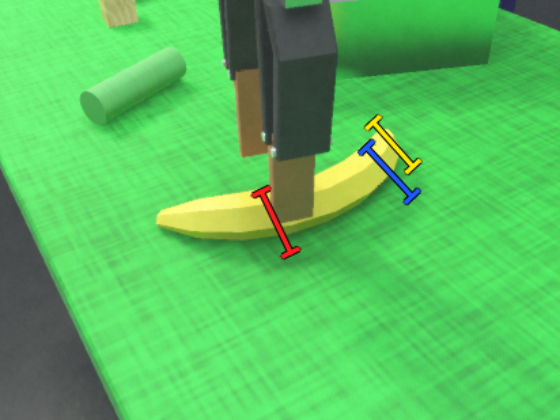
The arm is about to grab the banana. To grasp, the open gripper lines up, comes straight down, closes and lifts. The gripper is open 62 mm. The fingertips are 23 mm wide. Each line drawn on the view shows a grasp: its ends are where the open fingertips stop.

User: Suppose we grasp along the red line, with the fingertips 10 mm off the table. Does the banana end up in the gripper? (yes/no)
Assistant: yes
